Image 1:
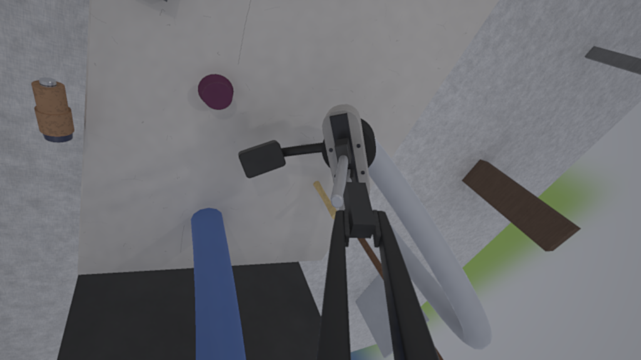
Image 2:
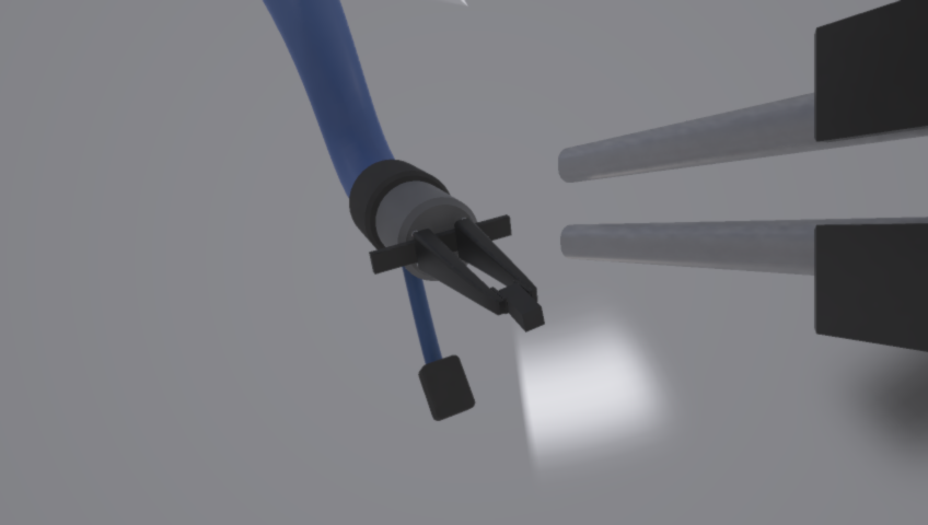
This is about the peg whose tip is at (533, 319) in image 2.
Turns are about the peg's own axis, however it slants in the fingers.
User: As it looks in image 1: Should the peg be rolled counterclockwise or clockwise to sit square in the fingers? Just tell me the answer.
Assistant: Counterclockwise
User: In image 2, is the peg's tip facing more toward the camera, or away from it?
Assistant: Toward
